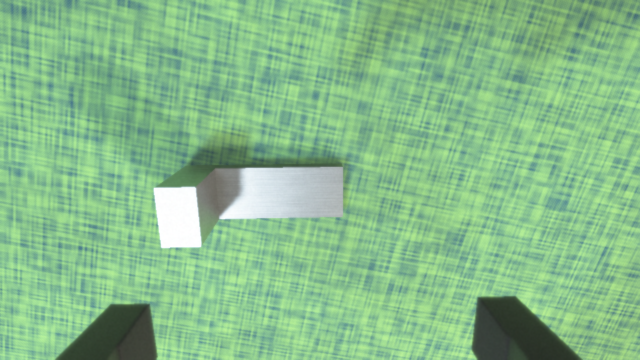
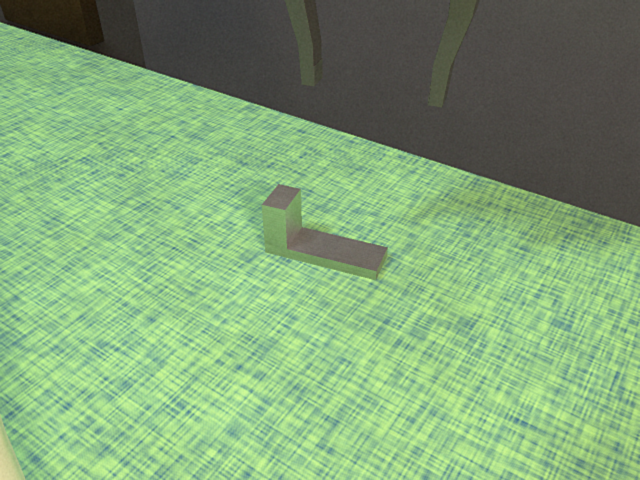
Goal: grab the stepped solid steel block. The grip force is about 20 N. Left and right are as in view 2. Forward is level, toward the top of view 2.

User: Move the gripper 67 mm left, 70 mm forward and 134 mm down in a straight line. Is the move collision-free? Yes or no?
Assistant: Yes
